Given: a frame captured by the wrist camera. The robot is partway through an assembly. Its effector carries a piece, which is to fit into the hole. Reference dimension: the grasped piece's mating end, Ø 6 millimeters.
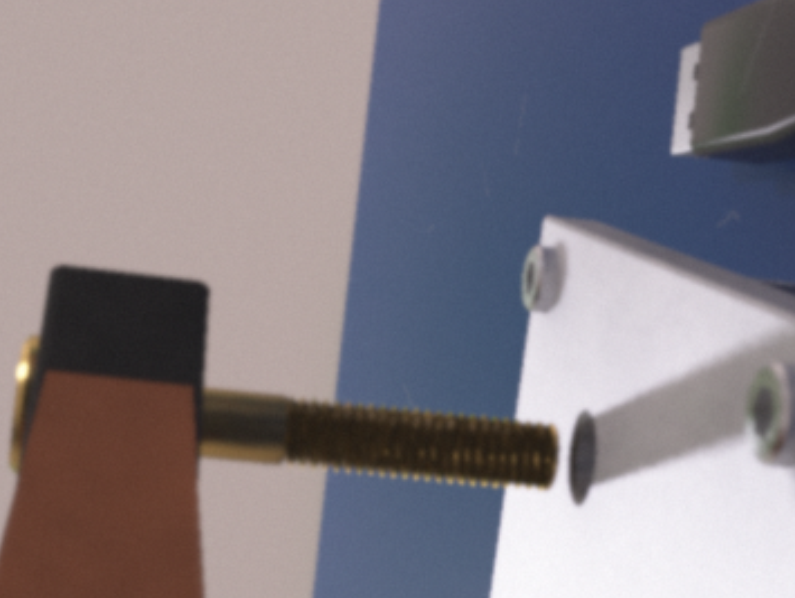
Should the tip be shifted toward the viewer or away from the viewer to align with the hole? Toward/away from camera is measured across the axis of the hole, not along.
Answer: Toward

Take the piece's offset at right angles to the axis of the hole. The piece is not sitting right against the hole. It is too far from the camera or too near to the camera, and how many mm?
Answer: Too far from the camera, by 3.0 mm.

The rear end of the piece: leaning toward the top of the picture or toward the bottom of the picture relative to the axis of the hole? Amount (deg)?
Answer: 0°

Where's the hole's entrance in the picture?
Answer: (581, 457)

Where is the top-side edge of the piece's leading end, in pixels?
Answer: (554, 422)

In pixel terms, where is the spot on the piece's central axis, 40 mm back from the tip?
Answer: (73, 409)

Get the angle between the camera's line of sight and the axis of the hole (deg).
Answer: 74°

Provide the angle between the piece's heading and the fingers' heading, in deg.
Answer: 89°

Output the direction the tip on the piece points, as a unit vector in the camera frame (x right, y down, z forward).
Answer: [0.99, 0.11, 0.12]

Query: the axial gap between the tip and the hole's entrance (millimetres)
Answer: 1.7 mm

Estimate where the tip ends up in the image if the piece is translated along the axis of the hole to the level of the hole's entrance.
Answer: (571, 459)

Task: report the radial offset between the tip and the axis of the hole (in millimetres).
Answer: 3.0 mm
